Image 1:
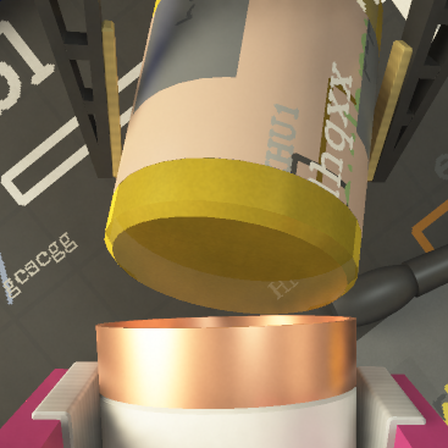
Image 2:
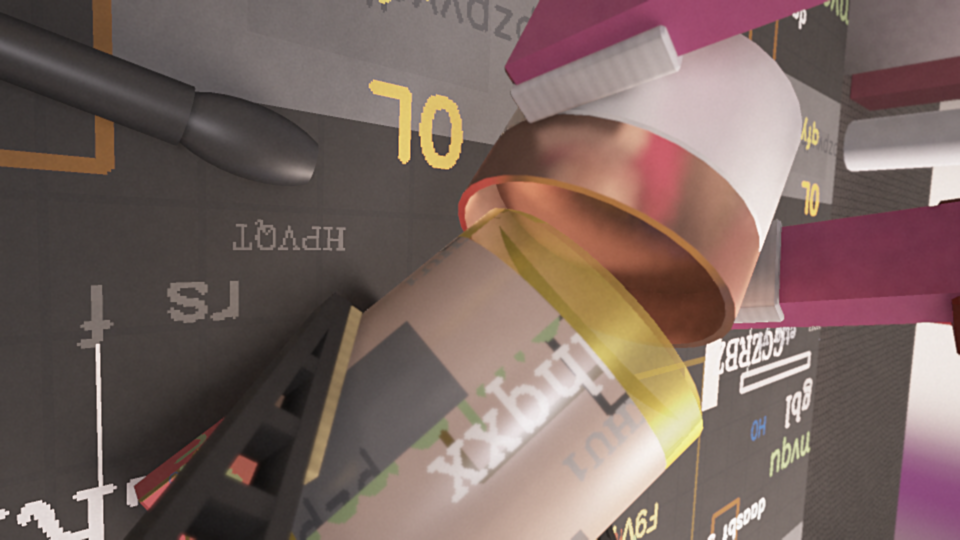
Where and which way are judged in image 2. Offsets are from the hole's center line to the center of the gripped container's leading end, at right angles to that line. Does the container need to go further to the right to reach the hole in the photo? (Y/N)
N
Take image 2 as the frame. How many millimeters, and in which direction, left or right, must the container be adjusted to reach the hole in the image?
4.8 mm, left
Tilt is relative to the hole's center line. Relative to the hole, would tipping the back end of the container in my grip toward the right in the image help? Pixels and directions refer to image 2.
Yes
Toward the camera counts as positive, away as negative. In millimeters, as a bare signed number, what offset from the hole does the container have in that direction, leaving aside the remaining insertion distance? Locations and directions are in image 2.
5.2
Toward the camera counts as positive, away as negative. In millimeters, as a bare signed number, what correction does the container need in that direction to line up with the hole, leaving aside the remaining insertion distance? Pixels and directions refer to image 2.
-5.2
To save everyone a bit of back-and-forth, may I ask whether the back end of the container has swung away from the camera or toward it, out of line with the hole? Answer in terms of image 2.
Away
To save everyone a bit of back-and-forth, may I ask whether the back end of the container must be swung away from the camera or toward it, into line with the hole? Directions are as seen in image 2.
Toward
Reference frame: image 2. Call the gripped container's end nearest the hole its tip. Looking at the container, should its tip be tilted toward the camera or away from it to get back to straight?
away
